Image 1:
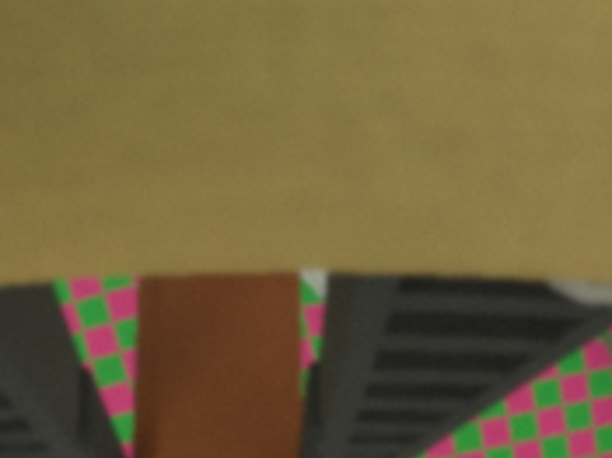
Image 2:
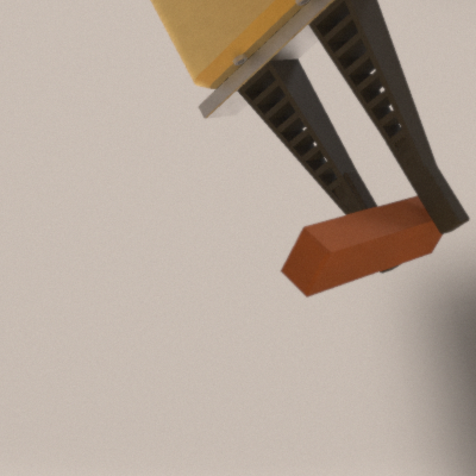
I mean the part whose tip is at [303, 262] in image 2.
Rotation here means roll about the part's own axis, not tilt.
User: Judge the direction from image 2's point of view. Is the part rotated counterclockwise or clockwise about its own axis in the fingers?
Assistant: Counterclockwise
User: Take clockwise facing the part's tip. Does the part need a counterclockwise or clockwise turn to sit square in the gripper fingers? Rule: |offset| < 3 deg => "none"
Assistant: Clockwise
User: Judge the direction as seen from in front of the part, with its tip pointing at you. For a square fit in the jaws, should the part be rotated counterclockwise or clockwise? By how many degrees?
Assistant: 22 deg clockwise
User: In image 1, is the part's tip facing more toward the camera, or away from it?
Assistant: Away
